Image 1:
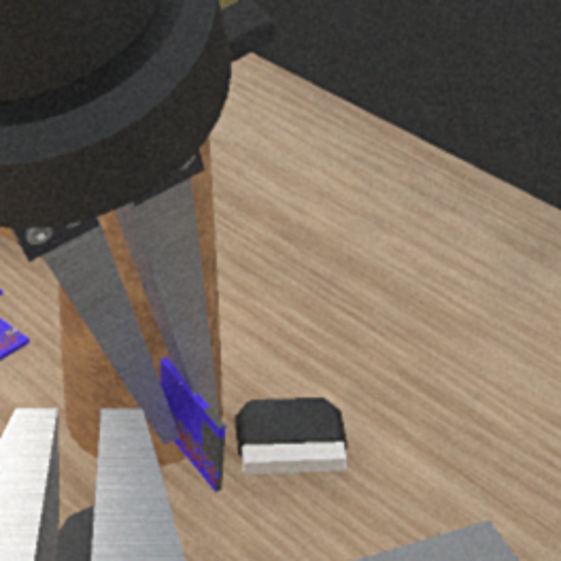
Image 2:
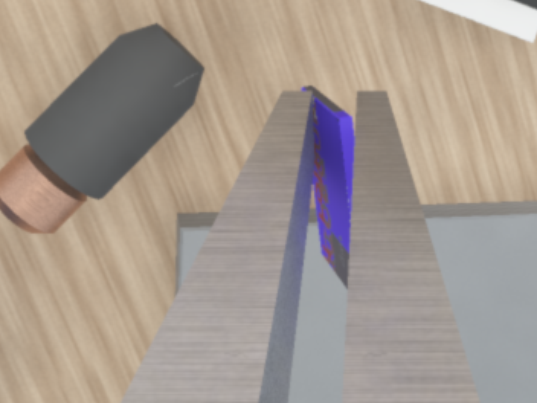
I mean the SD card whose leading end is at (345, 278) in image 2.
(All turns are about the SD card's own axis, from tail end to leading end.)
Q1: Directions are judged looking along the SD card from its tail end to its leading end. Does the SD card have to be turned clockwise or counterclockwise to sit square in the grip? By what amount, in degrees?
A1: Clockwise, 18°
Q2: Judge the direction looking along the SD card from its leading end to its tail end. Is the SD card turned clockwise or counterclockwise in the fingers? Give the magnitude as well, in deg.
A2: Clockwise, 18°
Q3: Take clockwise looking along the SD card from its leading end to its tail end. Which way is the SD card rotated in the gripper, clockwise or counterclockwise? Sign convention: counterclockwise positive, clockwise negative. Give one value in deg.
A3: -18
